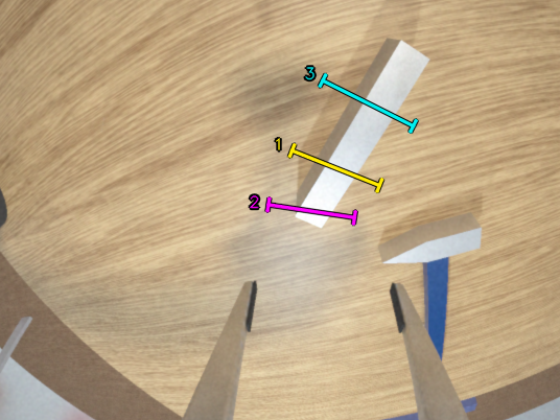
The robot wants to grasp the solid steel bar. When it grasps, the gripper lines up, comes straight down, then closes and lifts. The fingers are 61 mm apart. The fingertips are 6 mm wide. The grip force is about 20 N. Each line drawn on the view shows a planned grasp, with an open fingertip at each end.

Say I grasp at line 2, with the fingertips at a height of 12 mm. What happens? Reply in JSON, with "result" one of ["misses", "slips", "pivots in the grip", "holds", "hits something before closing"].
{"result": "slips"}
